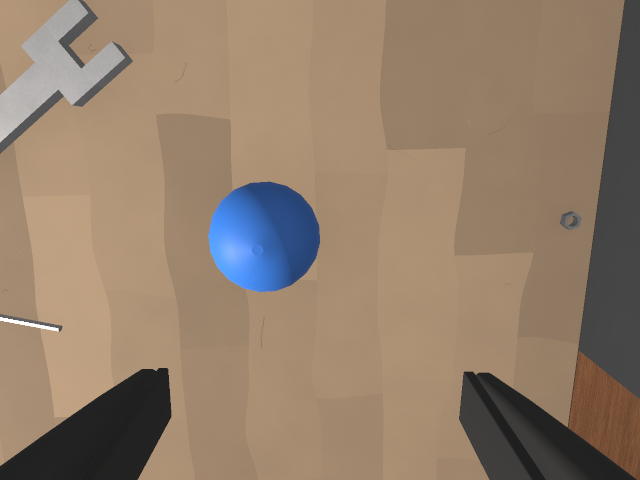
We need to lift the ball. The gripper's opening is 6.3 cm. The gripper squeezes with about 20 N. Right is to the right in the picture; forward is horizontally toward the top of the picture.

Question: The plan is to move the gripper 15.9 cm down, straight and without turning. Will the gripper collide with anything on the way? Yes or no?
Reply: Yes

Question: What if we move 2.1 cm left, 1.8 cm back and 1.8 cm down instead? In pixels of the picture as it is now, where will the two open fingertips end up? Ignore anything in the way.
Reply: (119, 414) and (354, 417)

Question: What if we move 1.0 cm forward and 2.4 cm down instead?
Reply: (198, 306) and (434, 309)

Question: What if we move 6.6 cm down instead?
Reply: (231, 290) and (403, 292)

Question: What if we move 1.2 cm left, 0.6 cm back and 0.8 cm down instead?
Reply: (133, 397) and (398, 399)

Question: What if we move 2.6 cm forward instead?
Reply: (160, 276) and (469, 279)

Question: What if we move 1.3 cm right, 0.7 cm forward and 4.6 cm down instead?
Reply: (257, 289) and (455, 292)

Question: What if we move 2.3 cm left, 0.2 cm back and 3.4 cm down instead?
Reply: (131, 332) and (344, 335)
